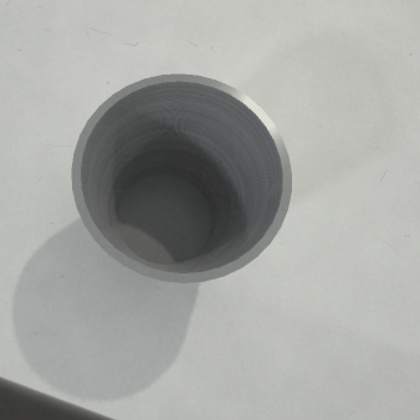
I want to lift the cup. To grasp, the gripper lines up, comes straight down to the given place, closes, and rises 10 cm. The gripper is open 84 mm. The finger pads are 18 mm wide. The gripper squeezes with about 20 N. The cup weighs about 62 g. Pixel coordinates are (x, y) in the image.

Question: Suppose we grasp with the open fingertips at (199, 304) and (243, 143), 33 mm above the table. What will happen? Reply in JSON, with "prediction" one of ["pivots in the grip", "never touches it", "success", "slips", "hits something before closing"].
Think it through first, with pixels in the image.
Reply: Way in: clear.
The fingers overlap it by 43 mm from their tips.
Width at the pads: 72 mm
Once gripped, the pads press on it about 15° from head-on.
Weight: about 62 g
Center of mass: (170, 202), 28 mm horizontally from the middle of where it's gripped
The pads can hold that.
Answer: {"prediction": "success"}
